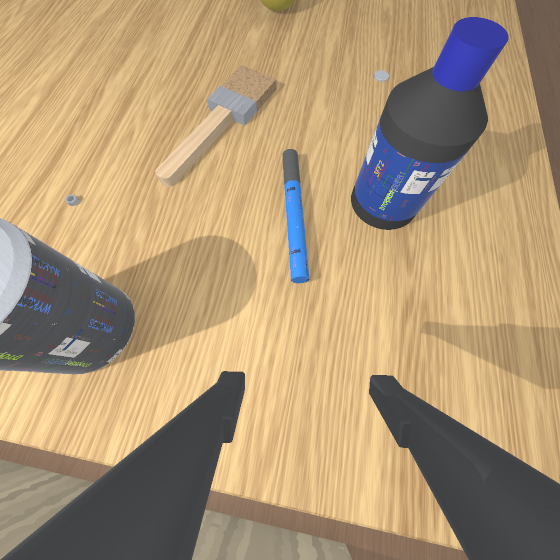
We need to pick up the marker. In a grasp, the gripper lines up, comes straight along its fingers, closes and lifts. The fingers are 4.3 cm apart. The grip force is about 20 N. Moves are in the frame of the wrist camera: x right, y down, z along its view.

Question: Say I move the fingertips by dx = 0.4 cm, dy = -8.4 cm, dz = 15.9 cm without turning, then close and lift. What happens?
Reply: It's held firmly, and lifts cleanly.

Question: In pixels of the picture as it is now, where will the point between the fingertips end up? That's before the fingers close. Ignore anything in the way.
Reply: [294, 228]
